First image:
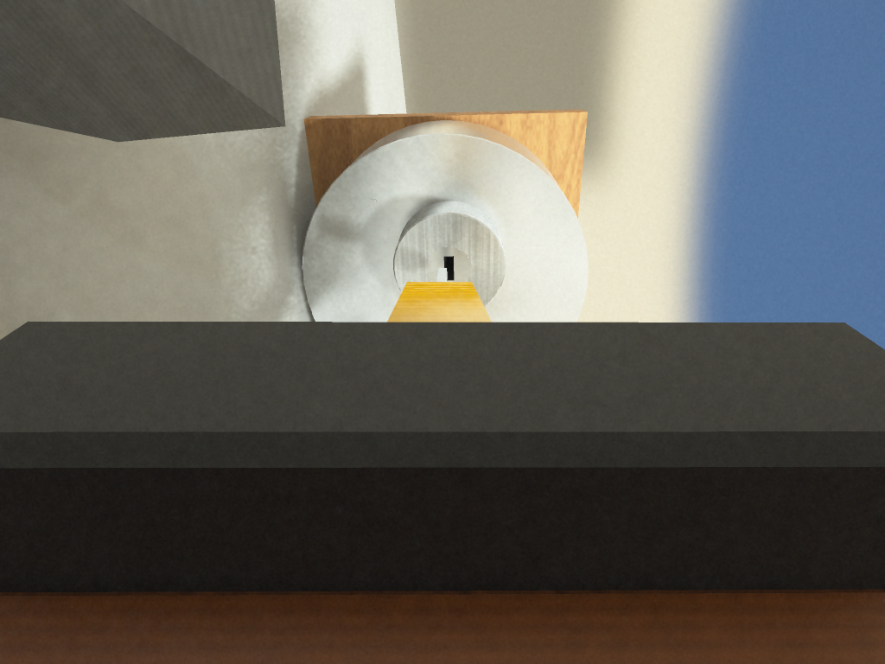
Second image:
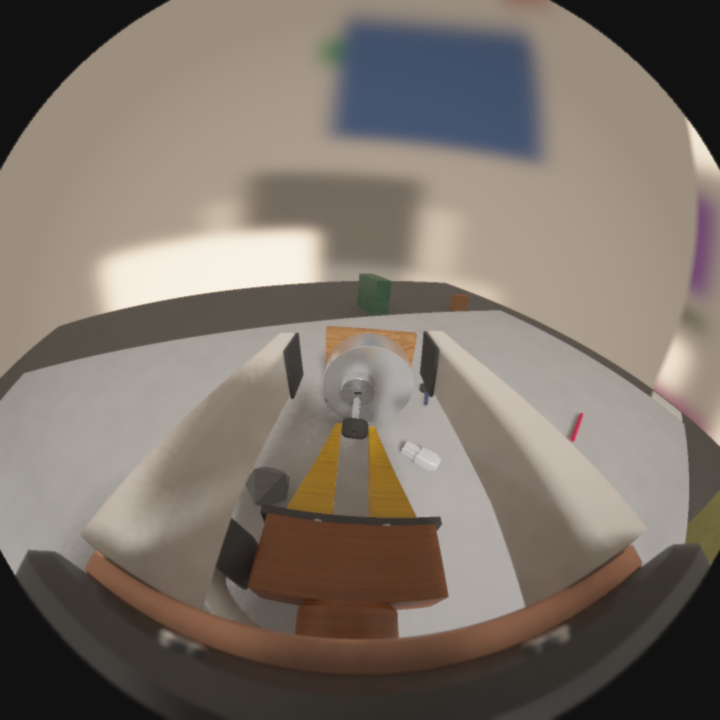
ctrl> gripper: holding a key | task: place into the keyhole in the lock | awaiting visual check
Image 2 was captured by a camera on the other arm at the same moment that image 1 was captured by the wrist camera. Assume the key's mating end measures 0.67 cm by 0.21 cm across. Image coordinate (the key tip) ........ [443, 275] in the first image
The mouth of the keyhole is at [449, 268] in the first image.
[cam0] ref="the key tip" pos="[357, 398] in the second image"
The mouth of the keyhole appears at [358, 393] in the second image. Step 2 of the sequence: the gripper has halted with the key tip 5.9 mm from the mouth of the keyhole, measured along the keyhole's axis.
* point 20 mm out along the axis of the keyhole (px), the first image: [446, 297]
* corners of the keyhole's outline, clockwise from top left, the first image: [443, 256], [453, 256], [454, 280], [444, 280]
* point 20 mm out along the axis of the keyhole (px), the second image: [357, 407]
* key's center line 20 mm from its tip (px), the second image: [356, 412]
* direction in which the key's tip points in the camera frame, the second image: [0.05, -0.47, 0.88]
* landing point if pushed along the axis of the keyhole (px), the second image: [357, 394]
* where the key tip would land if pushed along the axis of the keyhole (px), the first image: [444, 268]
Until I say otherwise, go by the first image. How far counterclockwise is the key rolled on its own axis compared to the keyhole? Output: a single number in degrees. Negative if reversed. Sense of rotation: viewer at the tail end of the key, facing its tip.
-2
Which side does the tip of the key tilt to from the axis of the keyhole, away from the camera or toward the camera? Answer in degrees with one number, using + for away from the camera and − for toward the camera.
2
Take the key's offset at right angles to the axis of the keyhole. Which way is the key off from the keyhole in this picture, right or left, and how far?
Left, 1.4 mm
